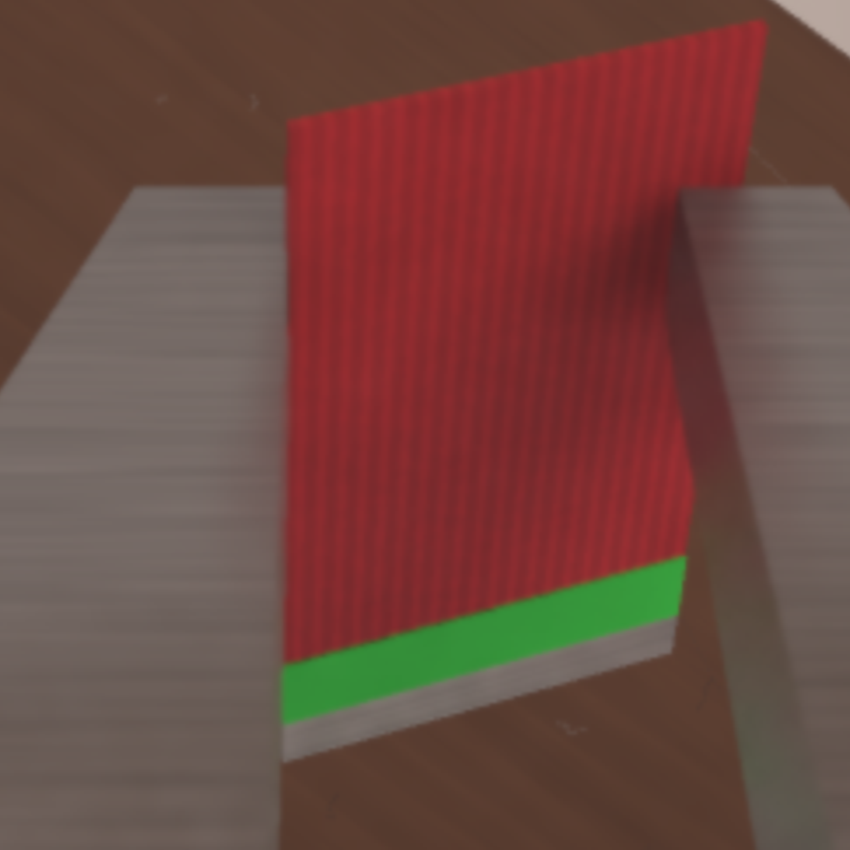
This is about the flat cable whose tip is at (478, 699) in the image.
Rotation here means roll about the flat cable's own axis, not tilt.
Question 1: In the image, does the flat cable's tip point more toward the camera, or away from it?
away
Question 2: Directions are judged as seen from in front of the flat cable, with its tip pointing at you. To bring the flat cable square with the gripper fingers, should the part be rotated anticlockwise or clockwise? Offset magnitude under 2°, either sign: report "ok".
anticlockwise
